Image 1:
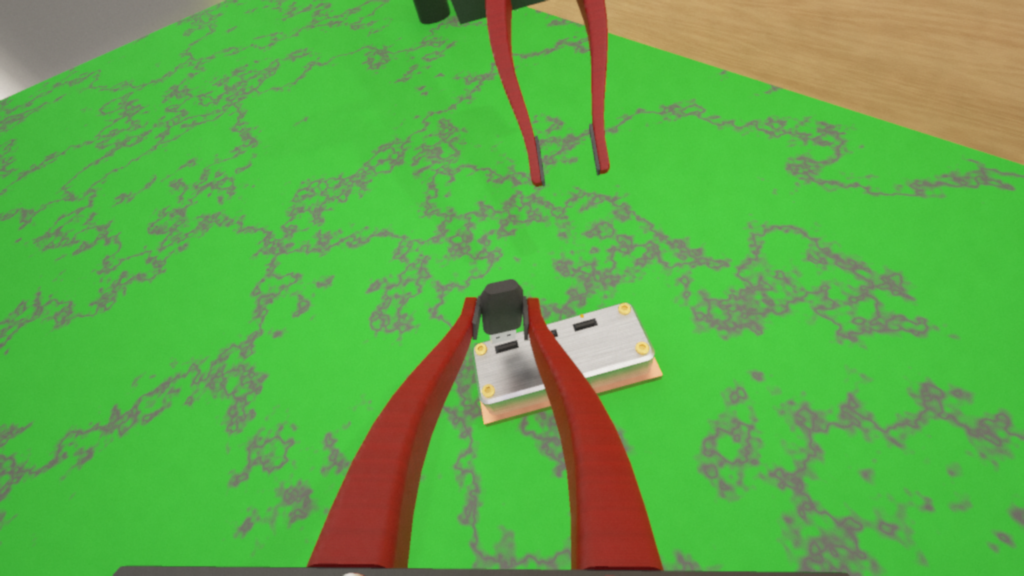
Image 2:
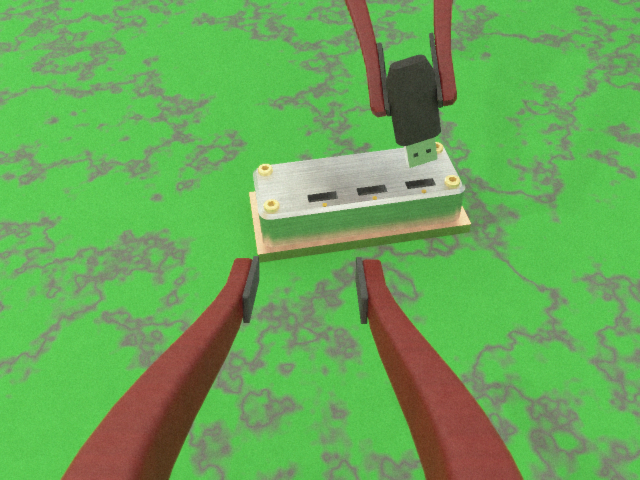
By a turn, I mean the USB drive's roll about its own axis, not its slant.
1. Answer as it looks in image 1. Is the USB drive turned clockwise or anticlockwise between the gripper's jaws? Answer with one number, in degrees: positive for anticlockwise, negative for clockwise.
15.0
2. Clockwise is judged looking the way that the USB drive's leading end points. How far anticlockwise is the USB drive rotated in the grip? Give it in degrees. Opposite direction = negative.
15.0
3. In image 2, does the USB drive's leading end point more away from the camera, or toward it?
away
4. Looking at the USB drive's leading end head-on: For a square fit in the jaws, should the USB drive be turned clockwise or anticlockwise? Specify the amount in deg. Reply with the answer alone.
15.0 degrees anticlockwise
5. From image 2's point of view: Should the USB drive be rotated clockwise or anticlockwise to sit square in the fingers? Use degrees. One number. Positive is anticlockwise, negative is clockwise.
-15.0
